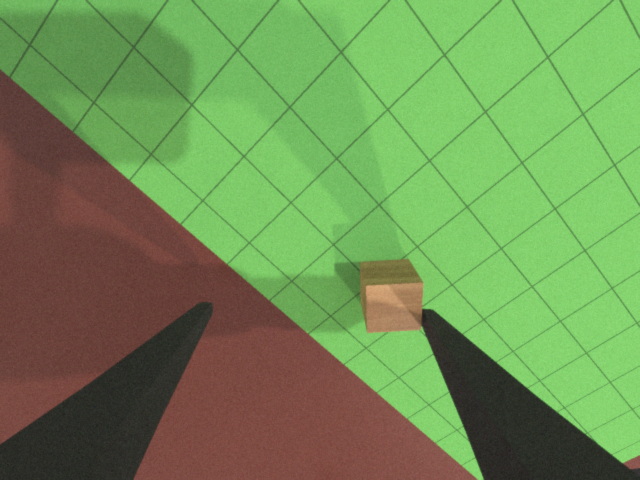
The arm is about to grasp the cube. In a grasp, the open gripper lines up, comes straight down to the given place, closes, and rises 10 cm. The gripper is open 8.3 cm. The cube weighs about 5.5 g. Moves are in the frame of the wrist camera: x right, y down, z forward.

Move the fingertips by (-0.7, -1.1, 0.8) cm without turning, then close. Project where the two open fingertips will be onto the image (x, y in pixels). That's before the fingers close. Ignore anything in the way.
(203, 278) and (397, 284)

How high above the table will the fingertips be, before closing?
0.3 cm

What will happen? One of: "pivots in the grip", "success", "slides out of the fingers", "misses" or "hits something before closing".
hits something before closing

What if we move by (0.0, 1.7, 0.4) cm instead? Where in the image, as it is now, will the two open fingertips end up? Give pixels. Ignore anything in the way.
(216, 344) and (416, 350)

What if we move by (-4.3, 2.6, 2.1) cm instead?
(137, 352) and (314, 358)

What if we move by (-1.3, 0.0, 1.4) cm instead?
(194, 300) and (380, 305)

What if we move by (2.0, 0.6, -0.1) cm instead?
(262, 321) and (470, 328)
